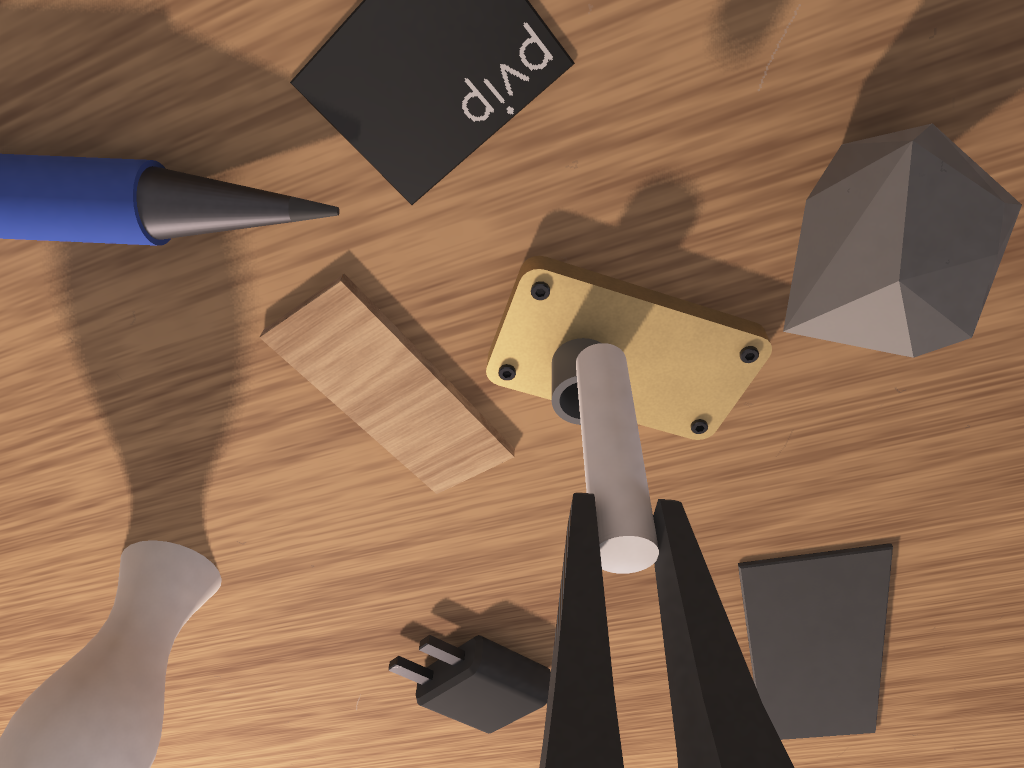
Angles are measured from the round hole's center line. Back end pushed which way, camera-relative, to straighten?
Toward the camera.
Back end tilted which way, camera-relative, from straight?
Away from the camera.
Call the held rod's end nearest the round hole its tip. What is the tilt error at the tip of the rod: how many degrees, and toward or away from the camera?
3° toward the camera
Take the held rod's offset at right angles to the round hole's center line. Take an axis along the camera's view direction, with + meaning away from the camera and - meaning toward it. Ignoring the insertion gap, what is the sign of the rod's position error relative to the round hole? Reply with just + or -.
-
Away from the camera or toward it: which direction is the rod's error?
Toward the camera.
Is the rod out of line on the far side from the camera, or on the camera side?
On the camera side, 19 mm.
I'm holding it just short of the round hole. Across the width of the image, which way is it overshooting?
To the right.
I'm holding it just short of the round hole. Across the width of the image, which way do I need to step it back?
To the left.
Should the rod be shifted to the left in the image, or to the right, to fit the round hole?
It should be shifted to the left.
